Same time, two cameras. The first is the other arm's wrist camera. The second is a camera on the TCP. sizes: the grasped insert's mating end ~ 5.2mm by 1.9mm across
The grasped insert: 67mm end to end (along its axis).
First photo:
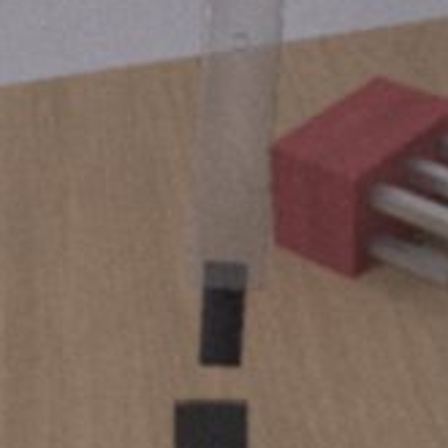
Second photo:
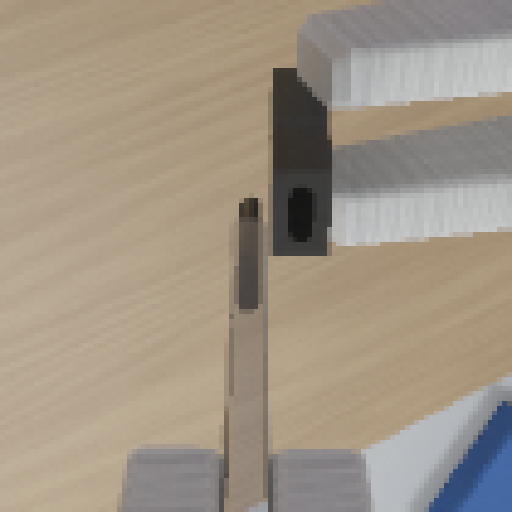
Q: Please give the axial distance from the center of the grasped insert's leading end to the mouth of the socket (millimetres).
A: 3.7
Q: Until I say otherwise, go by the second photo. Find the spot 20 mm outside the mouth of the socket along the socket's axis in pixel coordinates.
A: (304, 329)
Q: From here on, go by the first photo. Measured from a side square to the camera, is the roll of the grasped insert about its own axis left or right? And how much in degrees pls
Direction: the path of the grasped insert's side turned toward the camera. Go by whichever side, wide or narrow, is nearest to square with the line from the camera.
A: Can't tell exactly from this view: probably between 19 degrees left and 11 degrees right. A closer look or another angle would help.
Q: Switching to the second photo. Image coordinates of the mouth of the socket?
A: (301, 214)
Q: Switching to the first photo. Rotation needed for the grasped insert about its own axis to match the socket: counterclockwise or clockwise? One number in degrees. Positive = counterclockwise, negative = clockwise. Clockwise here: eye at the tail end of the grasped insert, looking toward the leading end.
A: 0
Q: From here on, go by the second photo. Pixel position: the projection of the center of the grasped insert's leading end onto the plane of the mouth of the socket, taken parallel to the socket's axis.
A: (250, 203)
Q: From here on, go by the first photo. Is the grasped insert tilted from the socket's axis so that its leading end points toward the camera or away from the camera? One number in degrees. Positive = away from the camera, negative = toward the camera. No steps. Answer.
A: 0
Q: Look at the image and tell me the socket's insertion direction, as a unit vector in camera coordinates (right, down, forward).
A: [0.00, 0.98, 0.19]
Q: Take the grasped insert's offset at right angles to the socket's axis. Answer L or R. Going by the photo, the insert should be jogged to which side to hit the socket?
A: L
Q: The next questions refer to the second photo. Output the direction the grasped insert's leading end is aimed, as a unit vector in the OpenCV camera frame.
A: [-0.01, -0.46, 0.89]
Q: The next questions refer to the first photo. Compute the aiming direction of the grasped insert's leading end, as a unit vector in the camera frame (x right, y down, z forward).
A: [-0.06, 0.98, 0.19]
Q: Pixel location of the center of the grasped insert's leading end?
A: (219, 366)
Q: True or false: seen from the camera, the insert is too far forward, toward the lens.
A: False
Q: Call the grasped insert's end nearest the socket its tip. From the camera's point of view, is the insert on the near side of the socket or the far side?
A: The far side.
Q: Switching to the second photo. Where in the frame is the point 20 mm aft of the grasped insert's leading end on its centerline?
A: (248, 327)
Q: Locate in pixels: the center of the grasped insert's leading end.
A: (250, 222)
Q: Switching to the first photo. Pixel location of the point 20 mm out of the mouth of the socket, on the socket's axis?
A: (210, 224)
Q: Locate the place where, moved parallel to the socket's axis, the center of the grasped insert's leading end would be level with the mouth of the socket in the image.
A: (219, 397)
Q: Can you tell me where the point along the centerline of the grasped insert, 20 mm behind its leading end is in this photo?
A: (230, 193)
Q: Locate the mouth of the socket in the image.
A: (211, 401)
